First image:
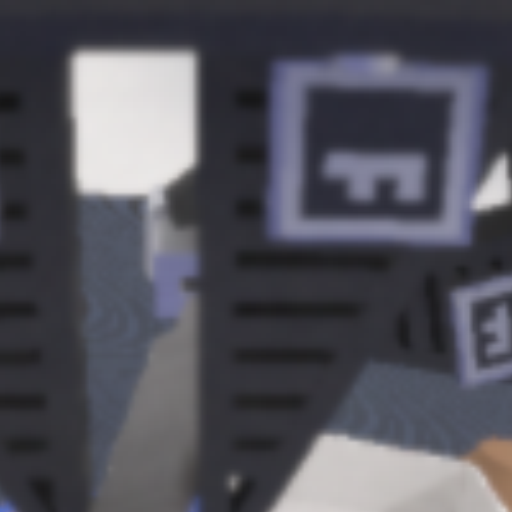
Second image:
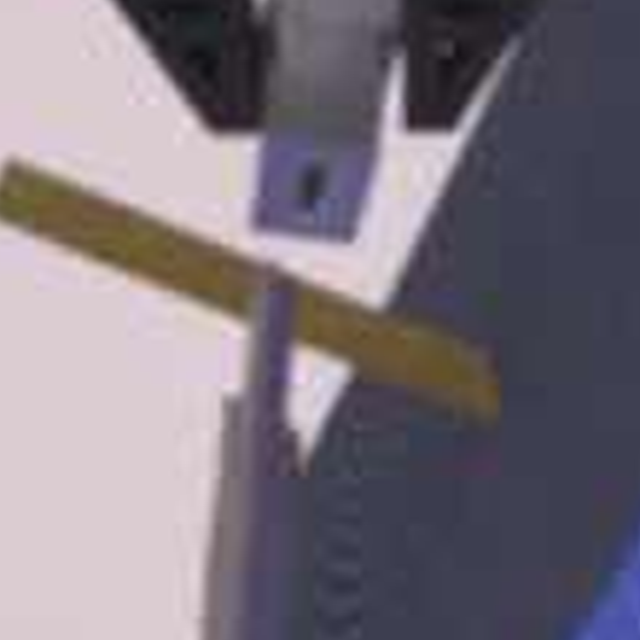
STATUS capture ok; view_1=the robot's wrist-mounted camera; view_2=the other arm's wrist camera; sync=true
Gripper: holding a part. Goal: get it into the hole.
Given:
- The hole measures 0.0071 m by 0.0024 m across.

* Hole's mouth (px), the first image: (208, 285)
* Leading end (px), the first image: (209, 296)
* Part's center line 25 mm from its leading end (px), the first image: (180, 386)
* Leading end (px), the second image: (278, 274)
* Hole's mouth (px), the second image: (311, 194)
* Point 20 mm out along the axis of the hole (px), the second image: (292, 404)
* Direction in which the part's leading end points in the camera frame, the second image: [0.06, -0.92, 0.39]
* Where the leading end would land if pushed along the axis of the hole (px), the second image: (287, 190)
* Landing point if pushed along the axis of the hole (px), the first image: (208, 271)

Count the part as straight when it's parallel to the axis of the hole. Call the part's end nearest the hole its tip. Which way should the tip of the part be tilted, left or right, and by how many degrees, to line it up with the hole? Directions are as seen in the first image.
Left, 8 degrees

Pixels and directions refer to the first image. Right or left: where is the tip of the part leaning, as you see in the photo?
right

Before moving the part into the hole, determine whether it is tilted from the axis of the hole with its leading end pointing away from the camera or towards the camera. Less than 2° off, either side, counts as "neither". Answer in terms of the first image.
neither

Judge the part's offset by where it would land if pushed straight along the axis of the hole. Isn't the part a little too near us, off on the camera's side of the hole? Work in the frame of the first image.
Yes

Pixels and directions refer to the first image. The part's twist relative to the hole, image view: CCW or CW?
CCW

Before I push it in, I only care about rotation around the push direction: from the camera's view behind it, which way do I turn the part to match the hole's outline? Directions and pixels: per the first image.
Clockwise

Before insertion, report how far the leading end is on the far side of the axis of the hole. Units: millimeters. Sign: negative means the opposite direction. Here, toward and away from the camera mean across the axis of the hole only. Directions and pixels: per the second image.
-0.2
